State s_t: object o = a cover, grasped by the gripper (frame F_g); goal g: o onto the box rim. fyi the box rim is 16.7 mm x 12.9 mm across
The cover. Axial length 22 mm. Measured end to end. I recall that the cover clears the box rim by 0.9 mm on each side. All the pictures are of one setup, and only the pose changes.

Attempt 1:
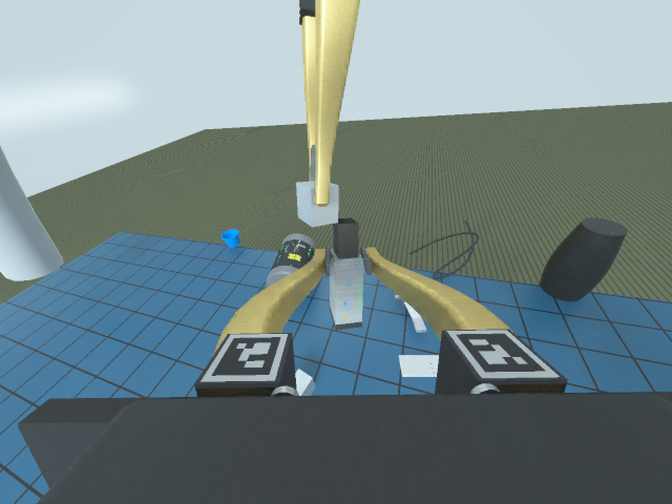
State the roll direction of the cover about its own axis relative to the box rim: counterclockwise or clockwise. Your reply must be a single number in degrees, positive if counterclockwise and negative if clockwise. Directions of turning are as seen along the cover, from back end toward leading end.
+20
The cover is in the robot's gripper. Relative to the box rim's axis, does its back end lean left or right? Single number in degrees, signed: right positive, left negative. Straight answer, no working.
+1
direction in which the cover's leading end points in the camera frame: [0.00, 0.91, 0.41]

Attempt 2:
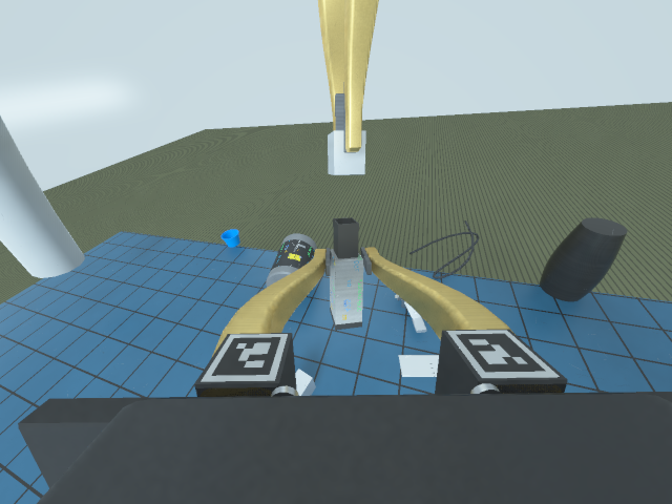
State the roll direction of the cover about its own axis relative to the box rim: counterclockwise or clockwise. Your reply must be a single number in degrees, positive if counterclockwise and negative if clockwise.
0
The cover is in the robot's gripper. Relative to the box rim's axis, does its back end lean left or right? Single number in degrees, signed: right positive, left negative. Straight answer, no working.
0
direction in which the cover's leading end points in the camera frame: [0.02, 0.95, 0.33]

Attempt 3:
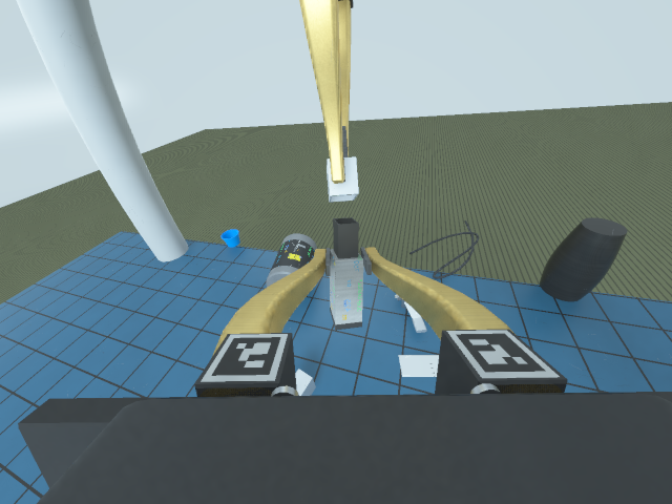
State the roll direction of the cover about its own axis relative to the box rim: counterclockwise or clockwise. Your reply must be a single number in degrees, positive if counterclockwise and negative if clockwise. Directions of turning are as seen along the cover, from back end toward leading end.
-7
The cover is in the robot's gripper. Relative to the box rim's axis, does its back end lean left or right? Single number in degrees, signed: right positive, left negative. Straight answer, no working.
-4
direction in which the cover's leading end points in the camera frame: [0.08, 1.00, 0.01]

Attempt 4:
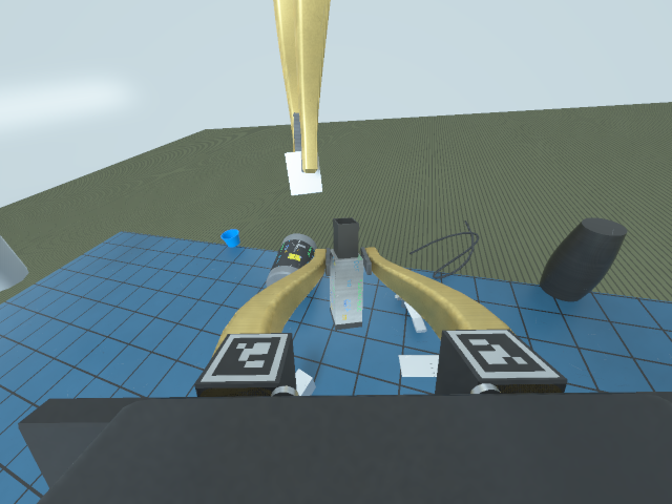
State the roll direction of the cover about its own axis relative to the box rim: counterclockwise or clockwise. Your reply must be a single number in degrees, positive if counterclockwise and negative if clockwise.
-5
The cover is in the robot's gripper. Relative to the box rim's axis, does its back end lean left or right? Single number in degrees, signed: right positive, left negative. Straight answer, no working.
-5
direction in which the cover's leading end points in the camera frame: [0.11, 0.94, 0.31]

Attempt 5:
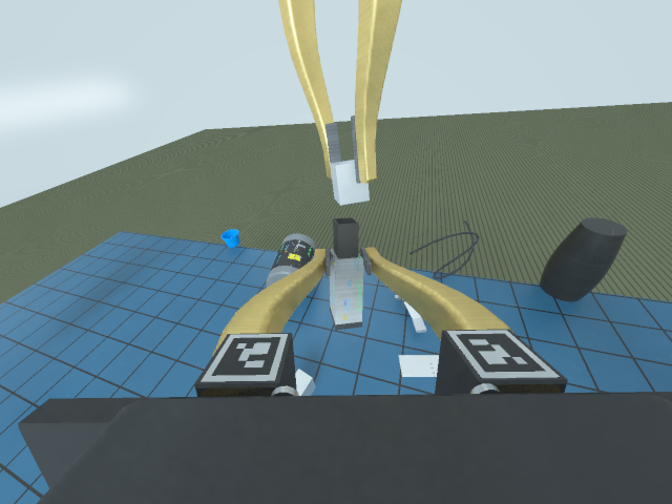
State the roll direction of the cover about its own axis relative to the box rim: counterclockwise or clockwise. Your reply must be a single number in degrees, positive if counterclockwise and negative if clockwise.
-2
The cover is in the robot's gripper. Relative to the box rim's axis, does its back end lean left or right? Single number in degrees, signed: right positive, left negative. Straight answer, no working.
-6
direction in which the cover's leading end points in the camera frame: [0.14, 0.91, 0.39]

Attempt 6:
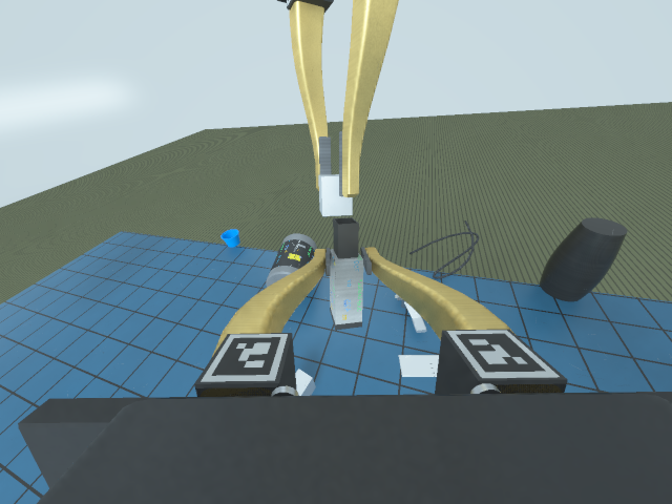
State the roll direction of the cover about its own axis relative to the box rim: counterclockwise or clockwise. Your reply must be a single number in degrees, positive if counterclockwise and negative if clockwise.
-3
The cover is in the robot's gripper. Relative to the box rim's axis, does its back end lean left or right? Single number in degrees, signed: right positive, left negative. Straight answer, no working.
0
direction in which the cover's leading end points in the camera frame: [0.02, 0.95, 0.33]

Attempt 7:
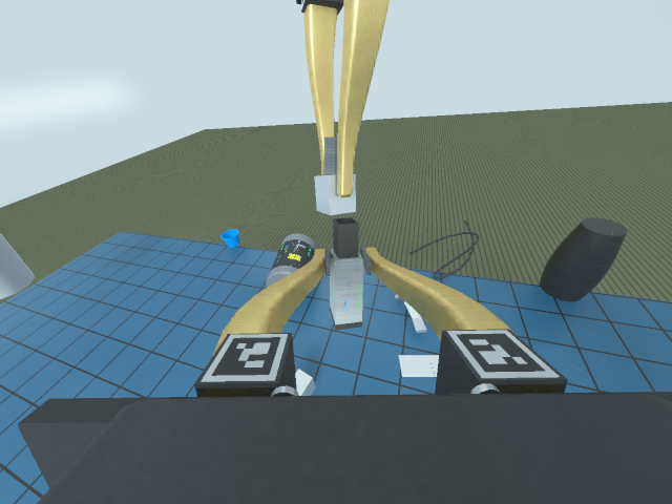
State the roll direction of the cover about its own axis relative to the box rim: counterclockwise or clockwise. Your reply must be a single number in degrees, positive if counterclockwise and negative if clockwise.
+16
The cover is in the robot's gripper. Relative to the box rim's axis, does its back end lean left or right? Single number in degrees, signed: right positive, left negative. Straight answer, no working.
-2
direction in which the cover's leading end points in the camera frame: [0.06, 0.95, 0.30]

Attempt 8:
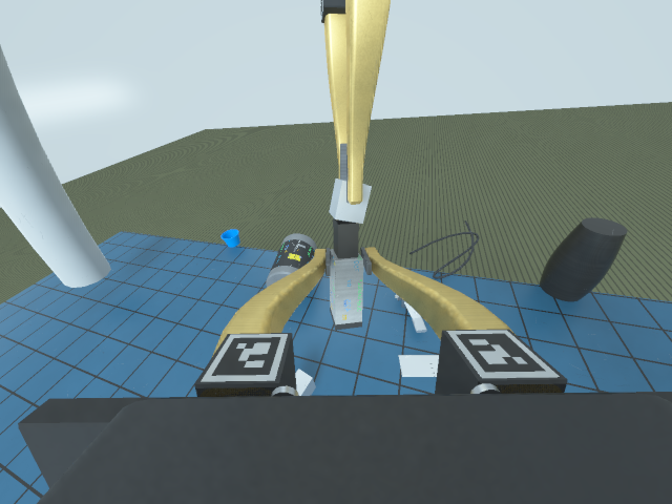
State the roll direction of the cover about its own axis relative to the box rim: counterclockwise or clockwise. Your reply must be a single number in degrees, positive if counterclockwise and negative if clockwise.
0
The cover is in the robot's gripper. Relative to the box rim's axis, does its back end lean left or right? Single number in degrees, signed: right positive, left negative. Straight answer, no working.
+12
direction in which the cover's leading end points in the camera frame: [-0.19, 0.94, 0.29]
